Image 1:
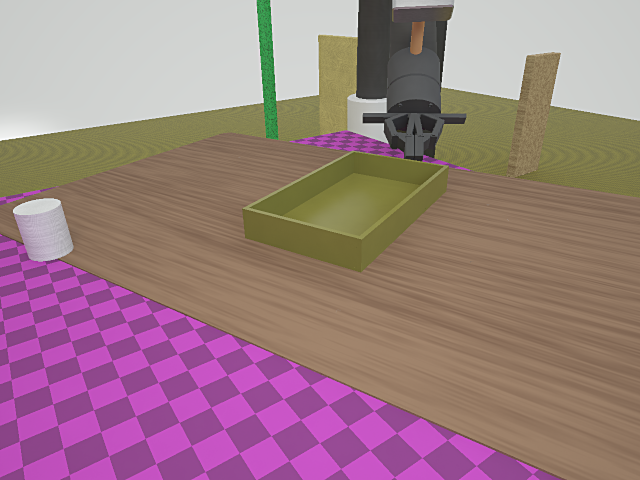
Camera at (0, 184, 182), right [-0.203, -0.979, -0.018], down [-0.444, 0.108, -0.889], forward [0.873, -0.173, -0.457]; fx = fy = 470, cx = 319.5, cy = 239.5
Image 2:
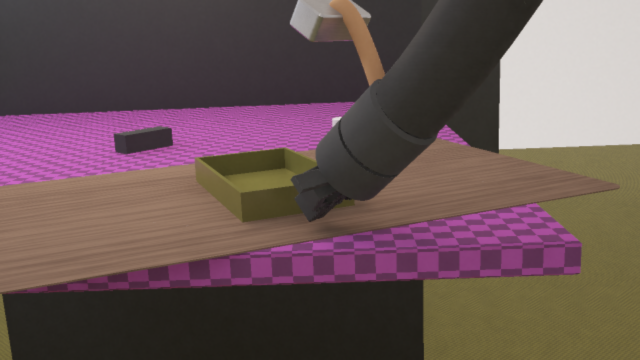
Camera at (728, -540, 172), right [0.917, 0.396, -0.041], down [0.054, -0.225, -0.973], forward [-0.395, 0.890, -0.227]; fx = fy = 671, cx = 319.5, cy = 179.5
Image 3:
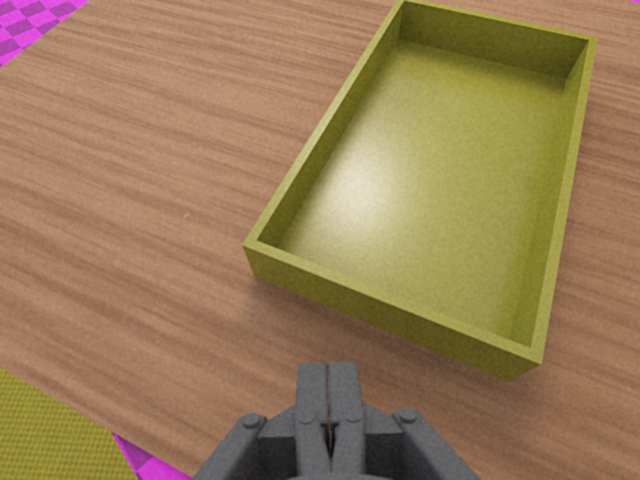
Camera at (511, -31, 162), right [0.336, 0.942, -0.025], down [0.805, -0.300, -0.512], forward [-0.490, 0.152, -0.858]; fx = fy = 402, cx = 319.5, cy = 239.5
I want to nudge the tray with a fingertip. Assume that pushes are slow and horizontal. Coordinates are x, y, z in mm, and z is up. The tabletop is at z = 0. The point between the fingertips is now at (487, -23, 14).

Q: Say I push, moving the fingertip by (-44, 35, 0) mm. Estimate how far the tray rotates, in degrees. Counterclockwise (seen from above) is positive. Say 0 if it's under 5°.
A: 0

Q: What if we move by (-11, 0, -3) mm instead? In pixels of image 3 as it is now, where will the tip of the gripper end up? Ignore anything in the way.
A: (318, 365)

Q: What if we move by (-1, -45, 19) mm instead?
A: (183, 433)

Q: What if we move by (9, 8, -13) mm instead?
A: (358, 415)

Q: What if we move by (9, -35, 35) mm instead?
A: (209, 454)

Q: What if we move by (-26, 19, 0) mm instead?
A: (351, 310)

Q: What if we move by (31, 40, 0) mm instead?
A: (475, 443)
